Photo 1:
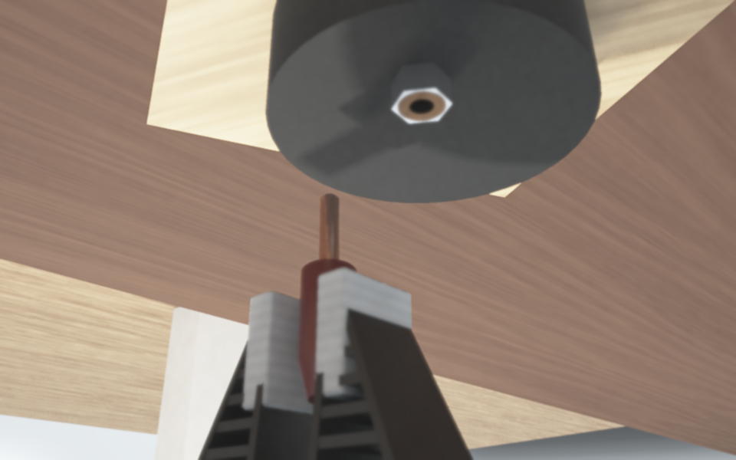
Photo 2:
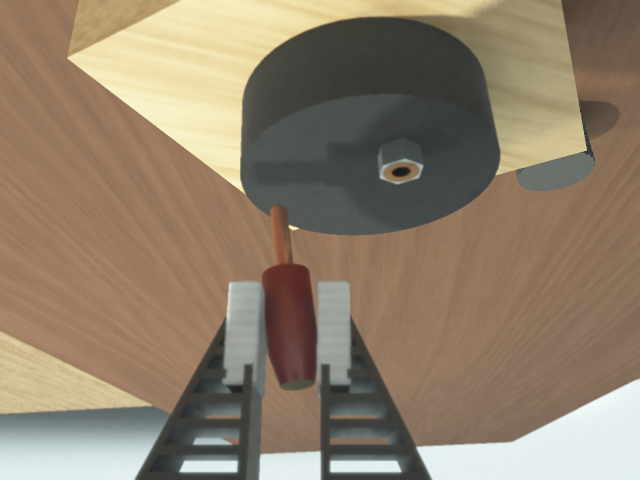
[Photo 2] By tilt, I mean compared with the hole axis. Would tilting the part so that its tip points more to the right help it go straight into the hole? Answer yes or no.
yes
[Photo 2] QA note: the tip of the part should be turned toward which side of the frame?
Right
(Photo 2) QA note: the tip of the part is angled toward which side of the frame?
Left
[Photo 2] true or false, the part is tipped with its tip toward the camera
false
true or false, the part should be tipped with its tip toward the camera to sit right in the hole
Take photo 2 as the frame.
true
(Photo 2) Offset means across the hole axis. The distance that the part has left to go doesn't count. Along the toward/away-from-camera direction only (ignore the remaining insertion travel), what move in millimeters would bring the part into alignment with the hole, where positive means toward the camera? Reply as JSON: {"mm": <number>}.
{"mm": 5.1}
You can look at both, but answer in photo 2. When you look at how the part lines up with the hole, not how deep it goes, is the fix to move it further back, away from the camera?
No
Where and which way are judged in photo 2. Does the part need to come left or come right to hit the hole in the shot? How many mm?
Right, 29.3 mm
